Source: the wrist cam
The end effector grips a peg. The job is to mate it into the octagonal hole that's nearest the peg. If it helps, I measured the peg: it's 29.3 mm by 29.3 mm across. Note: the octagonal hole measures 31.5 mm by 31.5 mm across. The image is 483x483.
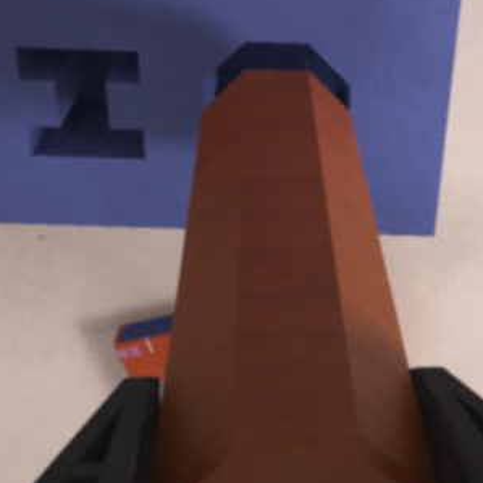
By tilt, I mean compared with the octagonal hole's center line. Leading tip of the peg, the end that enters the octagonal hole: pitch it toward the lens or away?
Toward the lens
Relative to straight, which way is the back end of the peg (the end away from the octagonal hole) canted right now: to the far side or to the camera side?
Camera side
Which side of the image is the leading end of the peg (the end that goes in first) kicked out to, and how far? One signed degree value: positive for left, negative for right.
3°
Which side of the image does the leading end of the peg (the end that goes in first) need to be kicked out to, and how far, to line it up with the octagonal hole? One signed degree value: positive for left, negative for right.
-3°
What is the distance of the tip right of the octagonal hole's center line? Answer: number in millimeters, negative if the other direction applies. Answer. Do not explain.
0.5
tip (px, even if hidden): (276, 136)
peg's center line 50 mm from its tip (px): (281, 263)
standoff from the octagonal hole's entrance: 13.6 mm
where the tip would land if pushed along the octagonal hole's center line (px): (278, 108)
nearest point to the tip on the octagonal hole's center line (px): (273, 139)
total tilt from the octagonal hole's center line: 5°
